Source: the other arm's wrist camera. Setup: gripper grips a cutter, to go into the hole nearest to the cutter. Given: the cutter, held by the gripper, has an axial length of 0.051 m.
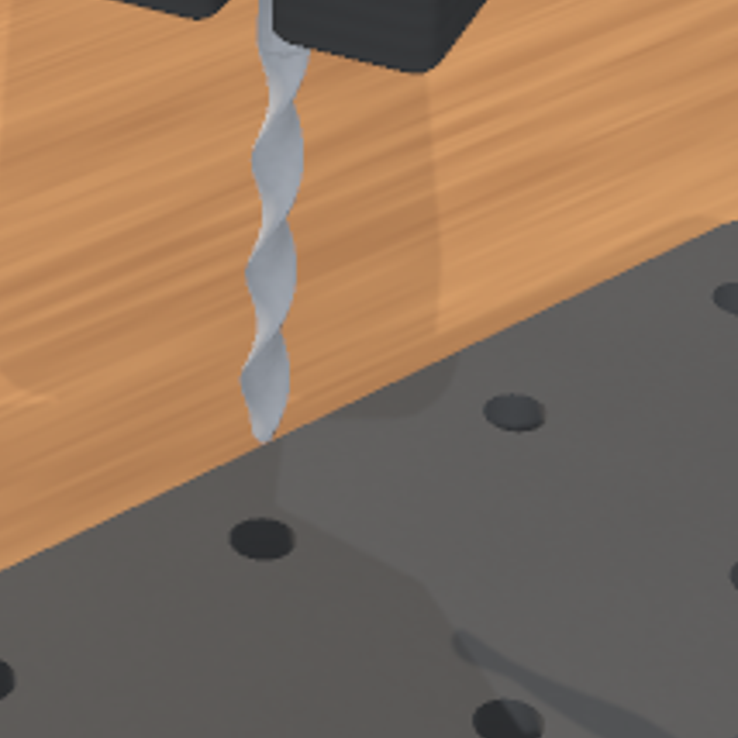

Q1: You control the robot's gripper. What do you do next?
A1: It's lined up and straight, so slide it straight in.

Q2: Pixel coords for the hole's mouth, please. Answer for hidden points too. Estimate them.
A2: (262, 539)

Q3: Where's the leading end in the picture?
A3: (262, 428)

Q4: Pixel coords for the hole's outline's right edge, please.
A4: (296, 540)

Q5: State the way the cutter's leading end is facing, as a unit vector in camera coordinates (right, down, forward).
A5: [-0.02, 0.73, 0.68]

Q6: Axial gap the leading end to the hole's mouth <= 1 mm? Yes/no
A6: no

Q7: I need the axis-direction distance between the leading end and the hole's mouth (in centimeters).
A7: 0.90 cm

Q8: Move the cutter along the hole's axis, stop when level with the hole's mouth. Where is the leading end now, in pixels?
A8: (256, 536)
